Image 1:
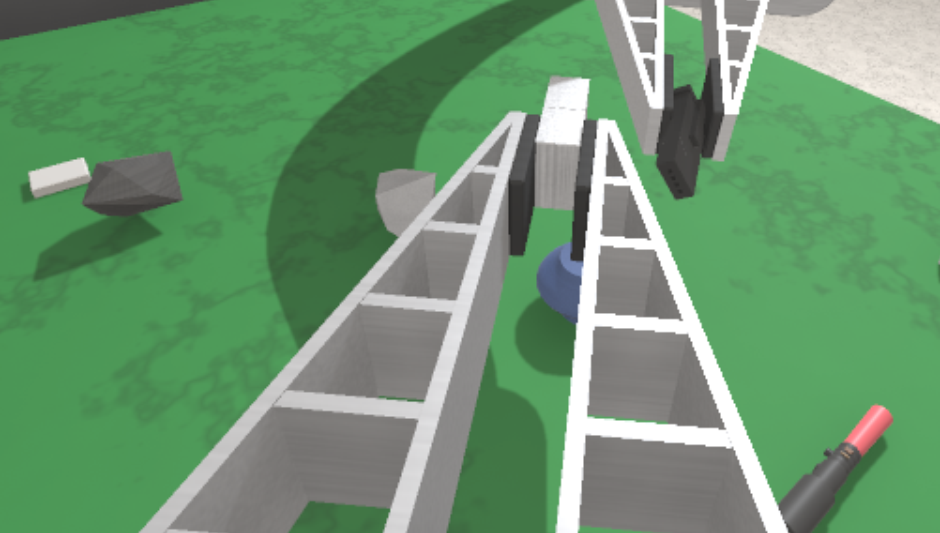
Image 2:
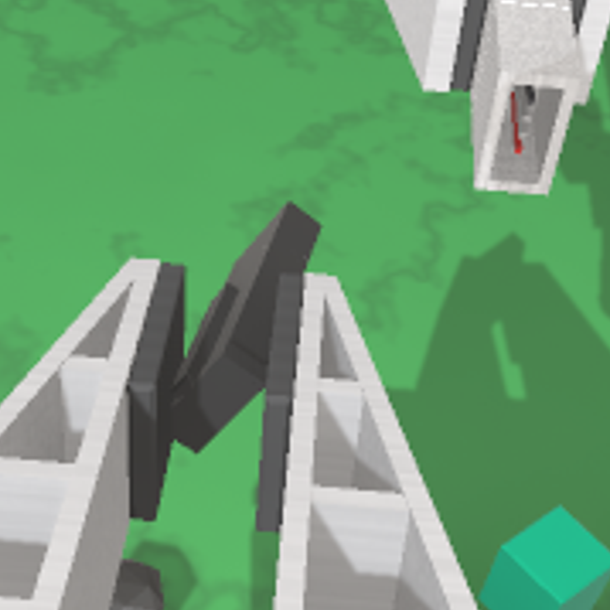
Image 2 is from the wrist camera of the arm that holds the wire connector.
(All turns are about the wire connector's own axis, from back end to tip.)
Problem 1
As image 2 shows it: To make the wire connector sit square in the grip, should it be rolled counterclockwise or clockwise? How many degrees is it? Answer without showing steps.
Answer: Counterclockwise, 31°
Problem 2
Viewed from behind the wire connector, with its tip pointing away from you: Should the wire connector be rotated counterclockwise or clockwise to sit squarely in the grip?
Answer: Counterclockwise
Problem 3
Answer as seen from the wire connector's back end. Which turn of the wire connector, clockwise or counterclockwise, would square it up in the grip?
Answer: Counterclockwise
